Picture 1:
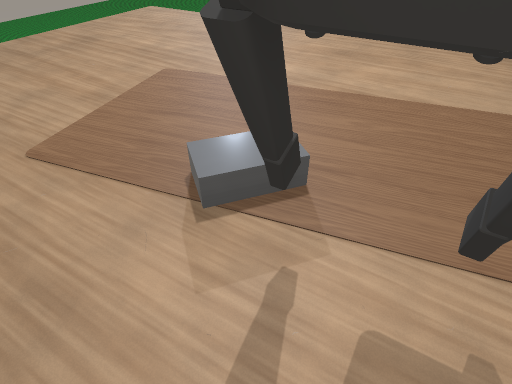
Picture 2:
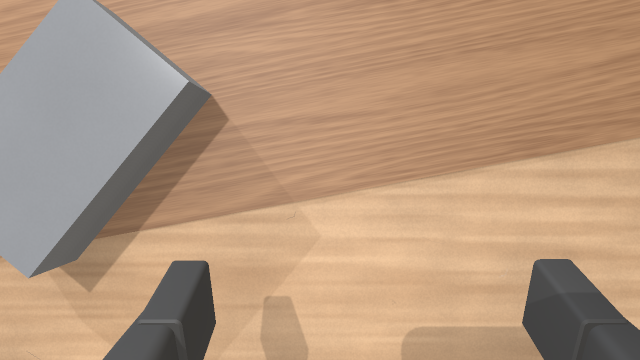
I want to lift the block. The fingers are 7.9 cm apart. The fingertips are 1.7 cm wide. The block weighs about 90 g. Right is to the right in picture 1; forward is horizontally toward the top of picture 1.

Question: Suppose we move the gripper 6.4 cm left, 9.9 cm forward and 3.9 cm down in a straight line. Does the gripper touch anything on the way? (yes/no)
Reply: yes
